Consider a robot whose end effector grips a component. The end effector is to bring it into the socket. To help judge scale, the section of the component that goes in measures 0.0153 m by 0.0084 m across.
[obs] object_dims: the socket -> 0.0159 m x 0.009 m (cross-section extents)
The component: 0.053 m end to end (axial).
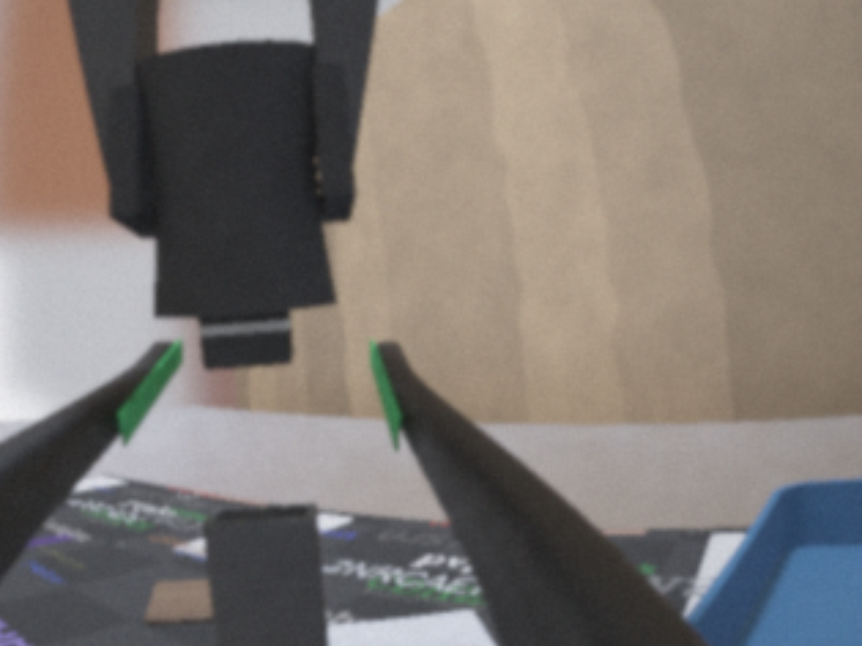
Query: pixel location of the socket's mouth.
(261, 513)
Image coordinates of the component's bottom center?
(249, 363)
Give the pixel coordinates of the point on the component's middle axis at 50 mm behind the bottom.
(226, 72)
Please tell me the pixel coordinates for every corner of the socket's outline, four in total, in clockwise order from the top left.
(220, 509), (308, 504), (307, 516), (212, 521)
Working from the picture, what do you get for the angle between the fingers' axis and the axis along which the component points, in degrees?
10.7°
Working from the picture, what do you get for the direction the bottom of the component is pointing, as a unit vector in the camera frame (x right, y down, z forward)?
[0.08, 0.99, 0.07]
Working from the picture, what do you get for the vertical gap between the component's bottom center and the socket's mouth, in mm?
26 mm
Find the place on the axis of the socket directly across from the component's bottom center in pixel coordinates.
(249, 363)
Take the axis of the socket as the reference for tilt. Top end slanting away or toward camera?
toward
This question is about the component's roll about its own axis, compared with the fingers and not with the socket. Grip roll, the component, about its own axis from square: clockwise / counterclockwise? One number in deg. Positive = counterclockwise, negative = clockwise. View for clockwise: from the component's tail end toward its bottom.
0.0
